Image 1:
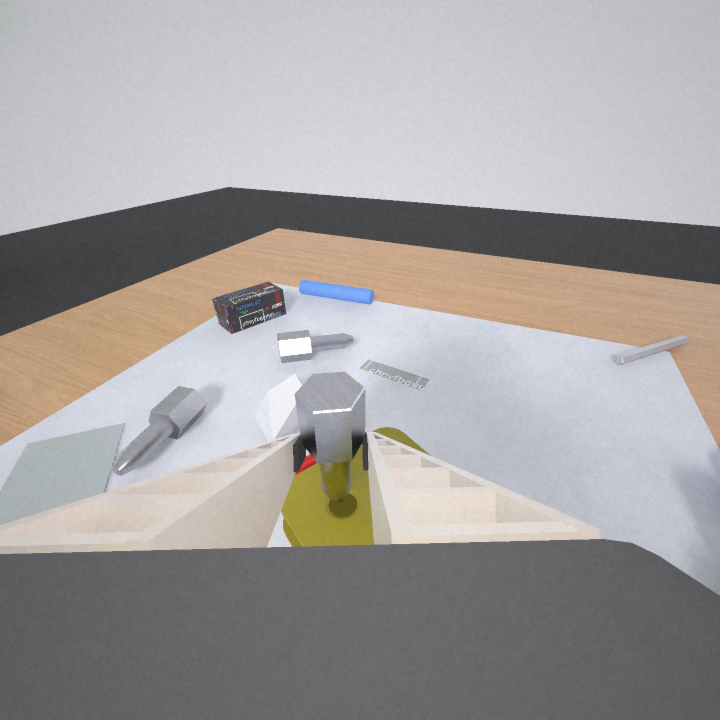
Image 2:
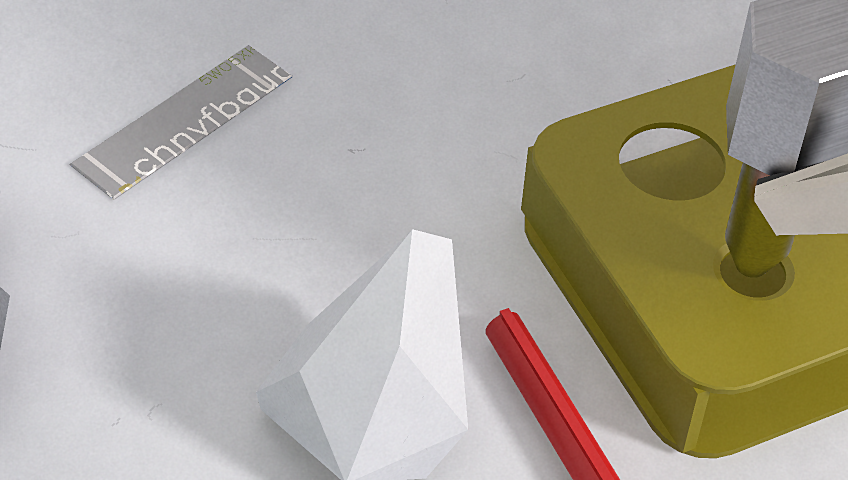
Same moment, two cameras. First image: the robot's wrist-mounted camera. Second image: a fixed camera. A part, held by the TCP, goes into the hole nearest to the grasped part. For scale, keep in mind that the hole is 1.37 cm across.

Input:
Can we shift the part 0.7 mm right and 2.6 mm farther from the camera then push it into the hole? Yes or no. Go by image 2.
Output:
Yes. It's already straight, so go ahead.

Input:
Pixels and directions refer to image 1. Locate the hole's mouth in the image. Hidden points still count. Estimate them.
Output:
(342, 503)

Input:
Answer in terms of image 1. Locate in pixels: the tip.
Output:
(337, 496)

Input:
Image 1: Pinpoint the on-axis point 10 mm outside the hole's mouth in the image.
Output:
(342, 489)

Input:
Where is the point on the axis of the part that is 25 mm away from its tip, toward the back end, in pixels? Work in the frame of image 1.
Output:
(335, 461)

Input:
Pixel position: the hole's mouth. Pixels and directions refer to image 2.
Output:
(753, 268)

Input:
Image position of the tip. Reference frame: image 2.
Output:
(751, 265)

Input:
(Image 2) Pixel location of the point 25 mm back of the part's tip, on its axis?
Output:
(774, 182)

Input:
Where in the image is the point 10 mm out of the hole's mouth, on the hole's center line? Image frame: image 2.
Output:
(762, 237)

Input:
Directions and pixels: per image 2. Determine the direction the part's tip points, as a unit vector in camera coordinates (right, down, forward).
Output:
[-0.04, 0.66, 0.75]

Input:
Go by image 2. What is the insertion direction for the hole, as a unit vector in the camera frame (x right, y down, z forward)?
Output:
[-0.04, 0.65, 0.75]

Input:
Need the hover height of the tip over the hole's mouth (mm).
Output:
3.7

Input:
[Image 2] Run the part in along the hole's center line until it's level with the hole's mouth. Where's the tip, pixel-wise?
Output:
(748, 277)

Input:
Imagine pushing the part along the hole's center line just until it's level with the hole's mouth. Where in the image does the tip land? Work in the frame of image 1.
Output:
(337, 501)
